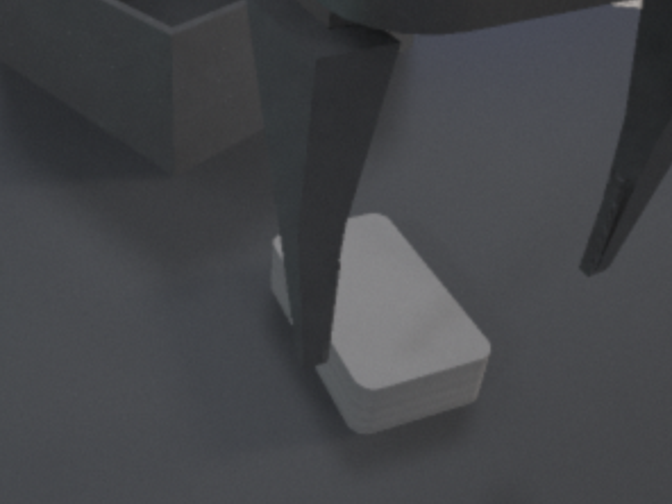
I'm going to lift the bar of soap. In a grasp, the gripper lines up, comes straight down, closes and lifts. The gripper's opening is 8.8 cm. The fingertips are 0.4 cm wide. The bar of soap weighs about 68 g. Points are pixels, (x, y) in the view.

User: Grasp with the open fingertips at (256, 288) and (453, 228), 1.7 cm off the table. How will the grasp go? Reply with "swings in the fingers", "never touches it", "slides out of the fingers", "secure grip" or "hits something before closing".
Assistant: secure grip
